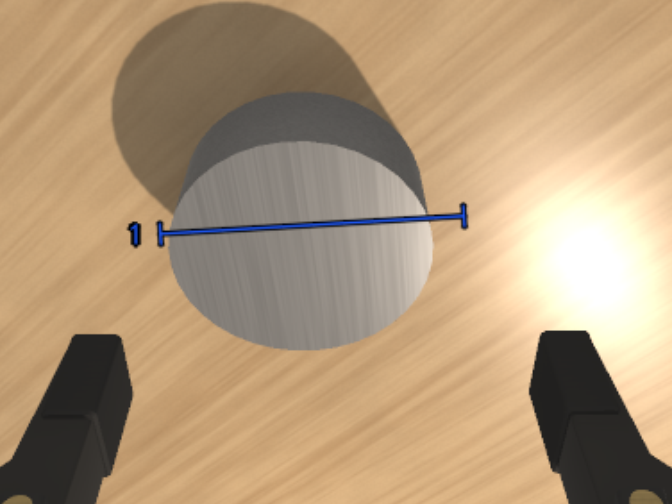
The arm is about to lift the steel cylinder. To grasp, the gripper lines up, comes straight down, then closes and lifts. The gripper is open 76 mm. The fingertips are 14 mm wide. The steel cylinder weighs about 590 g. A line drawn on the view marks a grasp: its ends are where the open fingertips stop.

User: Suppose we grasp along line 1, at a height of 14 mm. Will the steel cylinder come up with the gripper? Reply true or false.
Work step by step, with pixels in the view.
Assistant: Open fingertips: (160, 233) and (463, 216)
Way in: clear.
The fingers overlap it by 11 mm from their tips.
Width at the pads: 62 mm
Once gripped, the pads press on it head-on.
Weight: about 590 g
Center of mass: (302, 225), 1 mm horizontally from the middle of where it's gripped
The pads can hold that.
Answer: true
